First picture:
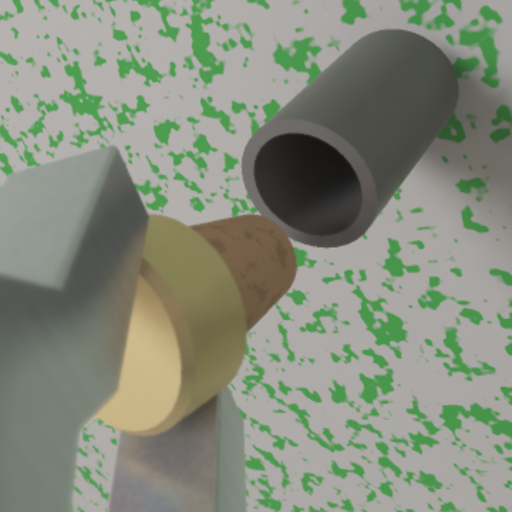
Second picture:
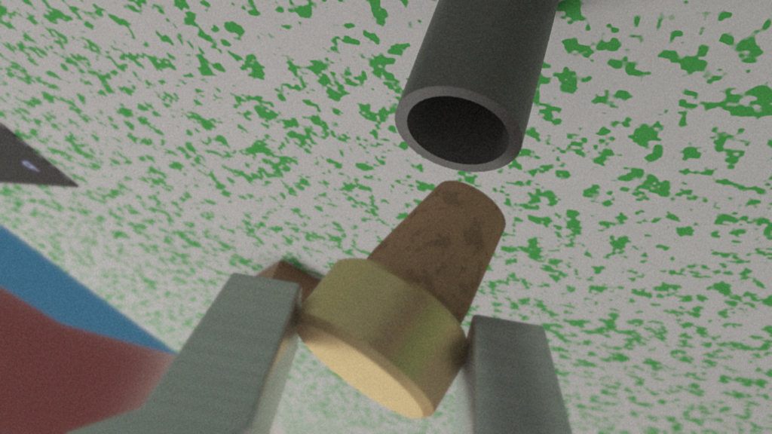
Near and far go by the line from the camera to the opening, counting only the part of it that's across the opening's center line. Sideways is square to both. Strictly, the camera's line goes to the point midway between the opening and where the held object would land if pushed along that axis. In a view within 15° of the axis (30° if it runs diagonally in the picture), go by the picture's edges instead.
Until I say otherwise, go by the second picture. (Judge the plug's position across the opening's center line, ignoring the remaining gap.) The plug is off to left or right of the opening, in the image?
Right
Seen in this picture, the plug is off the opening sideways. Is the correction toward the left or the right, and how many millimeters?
Toward the left, 5.2 mm
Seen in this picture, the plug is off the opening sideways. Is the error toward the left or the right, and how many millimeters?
Toward the right, 5.2 mm
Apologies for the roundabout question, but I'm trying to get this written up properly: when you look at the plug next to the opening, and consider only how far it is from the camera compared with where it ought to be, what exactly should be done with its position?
Move it closer to the camera
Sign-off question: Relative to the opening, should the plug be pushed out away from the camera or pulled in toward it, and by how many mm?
In toward the camera, 3.2 mm
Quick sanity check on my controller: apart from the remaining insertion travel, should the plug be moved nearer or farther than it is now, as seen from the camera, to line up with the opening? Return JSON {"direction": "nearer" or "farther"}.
{"direction": "nearer"}
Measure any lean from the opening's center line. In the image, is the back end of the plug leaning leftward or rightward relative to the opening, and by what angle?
Leftward, 16.0°
